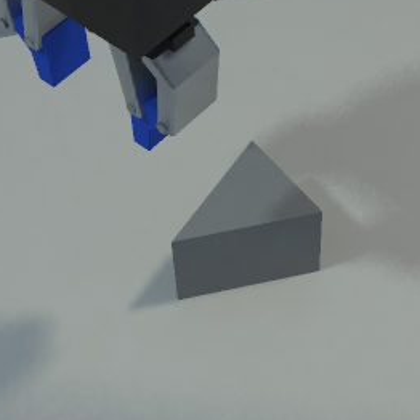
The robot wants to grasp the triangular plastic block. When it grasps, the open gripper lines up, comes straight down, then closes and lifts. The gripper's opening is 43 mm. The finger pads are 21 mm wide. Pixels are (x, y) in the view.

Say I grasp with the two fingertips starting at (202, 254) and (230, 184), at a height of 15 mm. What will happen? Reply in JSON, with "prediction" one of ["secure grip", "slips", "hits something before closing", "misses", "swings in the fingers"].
{"prediction": "hits something before closing"}
